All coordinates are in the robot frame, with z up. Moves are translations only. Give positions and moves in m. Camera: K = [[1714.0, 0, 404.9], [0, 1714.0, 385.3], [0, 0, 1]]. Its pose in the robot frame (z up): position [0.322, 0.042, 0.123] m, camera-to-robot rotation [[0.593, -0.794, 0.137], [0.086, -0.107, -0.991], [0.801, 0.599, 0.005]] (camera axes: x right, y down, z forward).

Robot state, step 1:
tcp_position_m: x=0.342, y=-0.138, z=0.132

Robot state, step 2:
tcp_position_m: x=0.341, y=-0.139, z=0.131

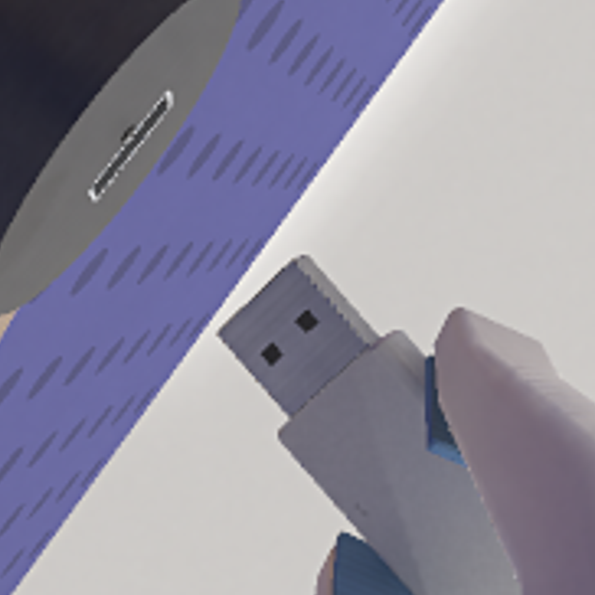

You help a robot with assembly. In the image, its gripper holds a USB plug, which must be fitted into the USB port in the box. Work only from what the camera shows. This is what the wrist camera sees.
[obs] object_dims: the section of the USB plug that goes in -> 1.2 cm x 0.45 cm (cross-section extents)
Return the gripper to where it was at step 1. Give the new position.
x=0.342, y=-0.138, z=0.132
